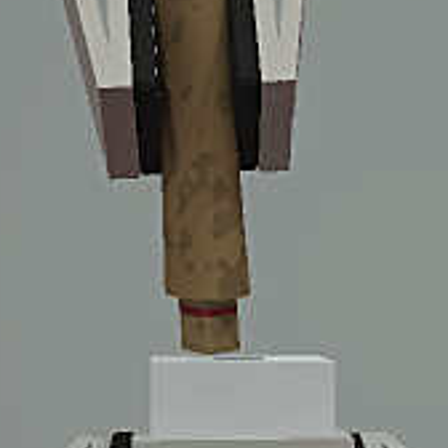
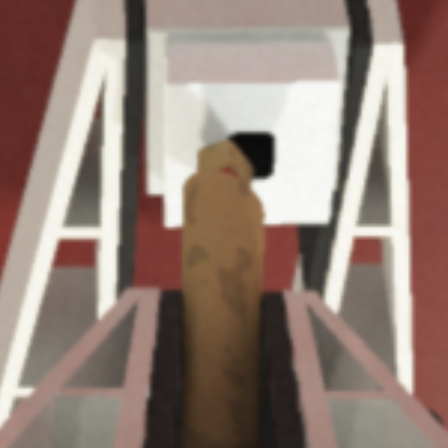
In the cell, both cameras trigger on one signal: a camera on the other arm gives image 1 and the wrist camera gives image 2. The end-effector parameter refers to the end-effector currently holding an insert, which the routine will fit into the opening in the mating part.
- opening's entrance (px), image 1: (238, 358)
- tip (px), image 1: (210, 349)
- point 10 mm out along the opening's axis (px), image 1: (239, 246)
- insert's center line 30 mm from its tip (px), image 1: (190, 8)
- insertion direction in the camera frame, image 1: [0.00, 1.00, -0.02]
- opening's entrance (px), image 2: (251, 156)
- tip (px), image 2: (224, 159)
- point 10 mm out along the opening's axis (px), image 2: (259, 228)
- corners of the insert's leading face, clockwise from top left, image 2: (193, 149), (229, 137), (254, 168), (220, 180)
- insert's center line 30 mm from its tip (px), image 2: (219, 446)
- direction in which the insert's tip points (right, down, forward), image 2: [-0.06, -0.76, 0.65]
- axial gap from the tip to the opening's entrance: 0.8 mm
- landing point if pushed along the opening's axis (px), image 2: (224, 153)
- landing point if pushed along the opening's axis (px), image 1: (210, 358)
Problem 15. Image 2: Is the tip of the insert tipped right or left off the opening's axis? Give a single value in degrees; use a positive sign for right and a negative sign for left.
5
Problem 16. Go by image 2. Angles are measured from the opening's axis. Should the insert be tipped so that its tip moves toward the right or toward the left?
Its tip should move toward the left.
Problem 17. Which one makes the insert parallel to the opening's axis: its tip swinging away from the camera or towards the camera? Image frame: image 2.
away
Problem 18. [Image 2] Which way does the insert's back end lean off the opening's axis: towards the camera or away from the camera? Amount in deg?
away, 10°
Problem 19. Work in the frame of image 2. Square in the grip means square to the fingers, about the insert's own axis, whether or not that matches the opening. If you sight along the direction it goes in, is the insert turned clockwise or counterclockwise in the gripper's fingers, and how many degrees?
Counterclockwise, 30 degrees
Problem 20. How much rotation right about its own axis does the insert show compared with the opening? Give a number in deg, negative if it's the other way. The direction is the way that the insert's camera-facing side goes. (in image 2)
-30
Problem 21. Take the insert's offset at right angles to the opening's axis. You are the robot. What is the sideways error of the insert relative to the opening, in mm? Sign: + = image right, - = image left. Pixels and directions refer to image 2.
-2.4 mm
